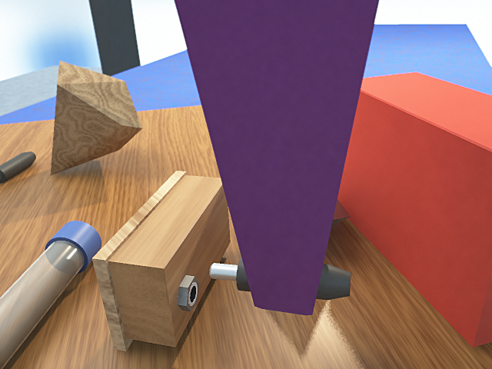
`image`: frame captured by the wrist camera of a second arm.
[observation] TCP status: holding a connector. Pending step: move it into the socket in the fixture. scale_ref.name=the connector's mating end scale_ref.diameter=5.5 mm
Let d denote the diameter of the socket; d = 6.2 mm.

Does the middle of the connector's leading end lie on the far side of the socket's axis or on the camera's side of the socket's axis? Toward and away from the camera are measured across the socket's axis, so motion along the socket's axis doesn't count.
camera's side

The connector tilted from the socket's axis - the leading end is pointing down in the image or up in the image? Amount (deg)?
2° down

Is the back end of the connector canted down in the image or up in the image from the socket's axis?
up
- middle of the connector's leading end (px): (211, 270)
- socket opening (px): (193, 294)
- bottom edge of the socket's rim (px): (191, 302)
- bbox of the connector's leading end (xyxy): [209, 265, 213, 276]
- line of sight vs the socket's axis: 70°
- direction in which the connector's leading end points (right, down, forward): [-0.96, -0.04, 0.26]
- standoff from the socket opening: 8.5 mm
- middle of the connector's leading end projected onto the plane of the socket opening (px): (188, 267)
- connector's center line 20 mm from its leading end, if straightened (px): (266, 277)
